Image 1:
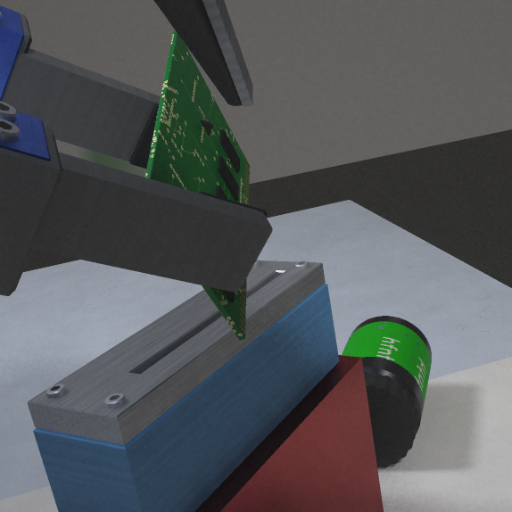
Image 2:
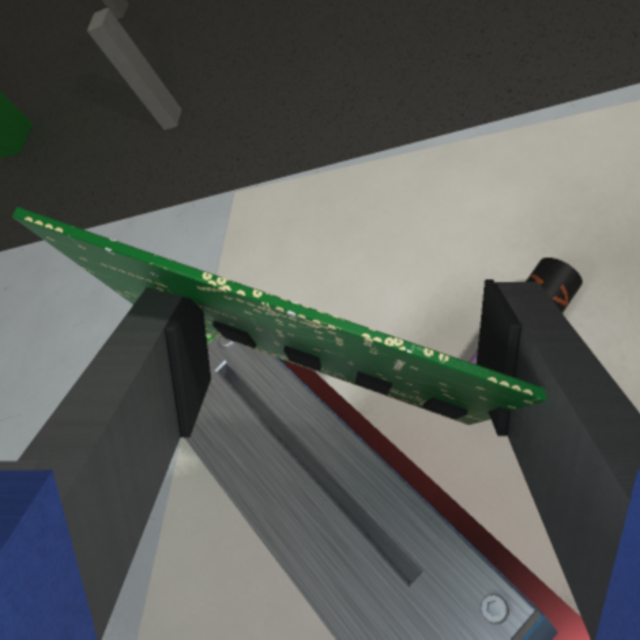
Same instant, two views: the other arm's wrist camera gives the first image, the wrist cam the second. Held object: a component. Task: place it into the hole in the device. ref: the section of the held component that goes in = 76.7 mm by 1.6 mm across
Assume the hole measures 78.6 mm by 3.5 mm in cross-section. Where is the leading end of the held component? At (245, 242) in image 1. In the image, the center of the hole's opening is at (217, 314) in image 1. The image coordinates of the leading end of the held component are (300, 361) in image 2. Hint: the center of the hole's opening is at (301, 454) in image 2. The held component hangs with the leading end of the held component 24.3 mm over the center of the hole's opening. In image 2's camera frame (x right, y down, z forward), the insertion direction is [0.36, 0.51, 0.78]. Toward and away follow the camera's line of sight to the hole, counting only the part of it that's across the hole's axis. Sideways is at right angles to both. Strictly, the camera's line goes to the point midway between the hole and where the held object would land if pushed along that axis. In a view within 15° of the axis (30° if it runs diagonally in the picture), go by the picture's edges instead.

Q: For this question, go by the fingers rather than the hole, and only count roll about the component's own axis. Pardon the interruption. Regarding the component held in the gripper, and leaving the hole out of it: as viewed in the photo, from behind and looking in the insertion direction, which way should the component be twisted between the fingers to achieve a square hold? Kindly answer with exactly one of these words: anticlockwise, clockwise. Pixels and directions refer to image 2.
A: anticlockwise
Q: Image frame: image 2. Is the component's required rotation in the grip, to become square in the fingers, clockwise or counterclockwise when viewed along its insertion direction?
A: Counterclockwise
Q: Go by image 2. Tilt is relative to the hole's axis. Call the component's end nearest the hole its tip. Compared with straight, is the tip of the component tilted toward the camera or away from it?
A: The tip is tilted 28.1° away from the camera.
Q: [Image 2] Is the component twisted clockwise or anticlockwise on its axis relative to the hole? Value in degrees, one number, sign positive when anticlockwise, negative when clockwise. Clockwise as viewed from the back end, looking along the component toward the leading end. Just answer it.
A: 24.9
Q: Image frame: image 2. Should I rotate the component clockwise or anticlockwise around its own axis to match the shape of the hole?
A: Clockwise
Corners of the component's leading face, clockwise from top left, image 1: (245, 170), (249, 169), (245, 334), (240, 336)
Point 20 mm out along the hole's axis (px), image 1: (205, 256)
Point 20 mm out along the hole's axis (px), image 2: (264, 424)
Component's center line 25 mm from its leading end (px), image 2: (290, 340)
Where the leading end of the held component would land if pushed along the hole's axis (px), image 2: (339, 405)
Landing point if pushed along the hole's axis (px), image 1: (259, 315)
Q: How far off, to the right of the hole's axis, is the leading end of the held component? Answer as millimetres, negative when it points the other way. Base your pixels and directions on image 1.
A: 12.9
